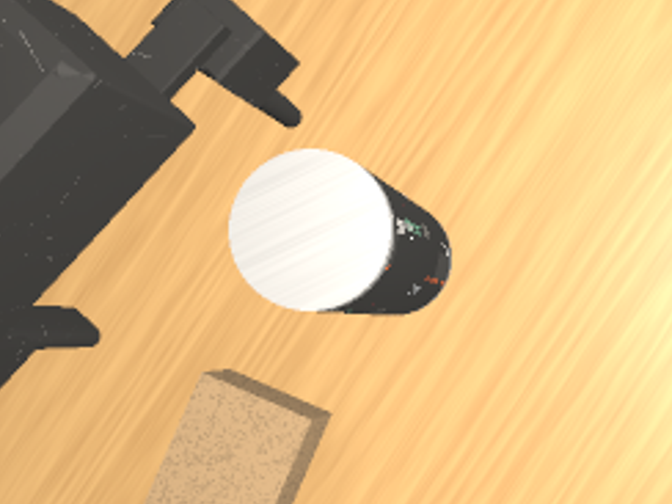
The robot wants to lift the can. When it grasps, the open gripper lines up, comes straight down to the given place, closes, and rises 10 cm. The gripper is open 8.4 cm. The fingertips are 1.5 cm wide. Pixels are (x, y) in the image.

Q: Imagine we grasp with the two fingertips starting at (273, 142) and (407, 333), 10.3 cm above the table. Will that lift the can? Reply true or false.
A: true
